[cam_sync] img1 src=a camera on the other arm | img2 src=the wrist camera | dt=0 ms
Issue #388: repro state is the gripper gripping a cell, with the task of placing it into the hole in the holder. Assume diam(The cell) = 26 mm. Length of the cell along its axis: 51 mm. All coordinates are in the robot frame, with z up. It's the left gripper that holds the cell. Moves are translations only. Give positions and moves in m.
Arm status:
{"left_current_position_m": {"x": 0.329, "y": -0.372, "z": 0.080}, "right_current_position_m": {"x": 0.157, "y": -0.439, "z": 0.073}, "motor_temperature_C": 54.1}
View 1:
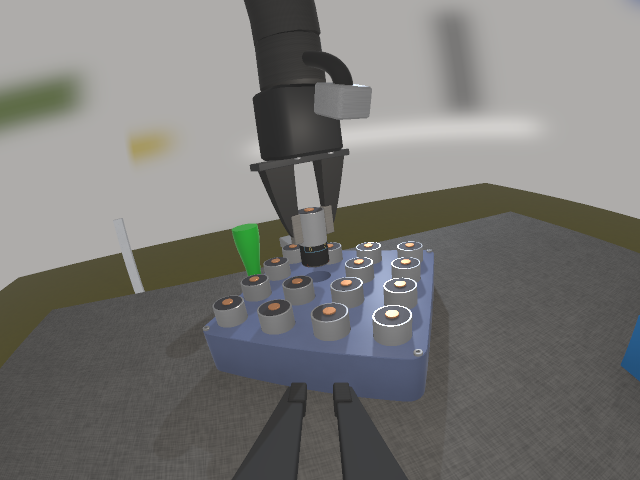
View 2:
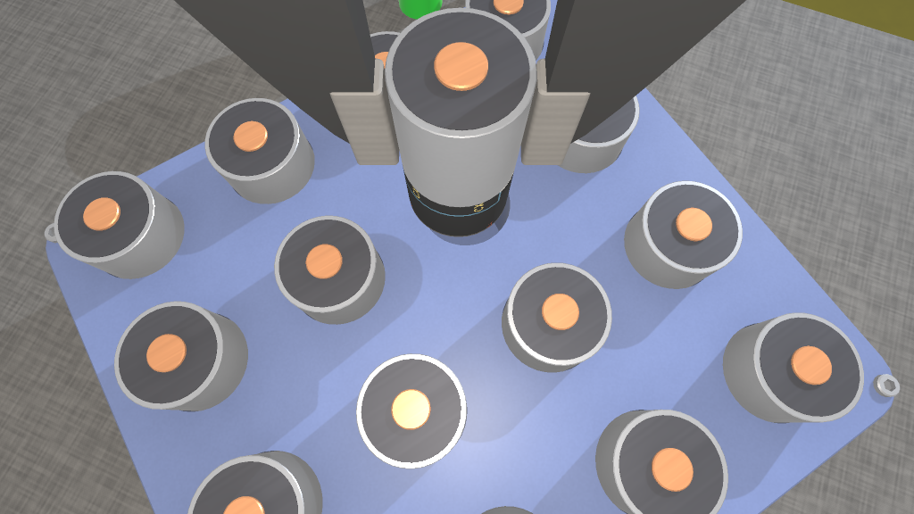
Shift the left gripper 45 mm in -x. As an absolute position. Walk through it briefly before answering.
Now at {"x": 0.329, "y": -0.372, "z": 0.080}
Move by {"x": -0.045, "y": 0.000, "z": 0.000}
x: 0.329 - 0.045 = 0.284
y: -0.372 + 0.000 = -0.372
z: 0.080 + 0.000 = 0.080
So: {"x": 0.284, "y": -0.372, "z": 0.080}
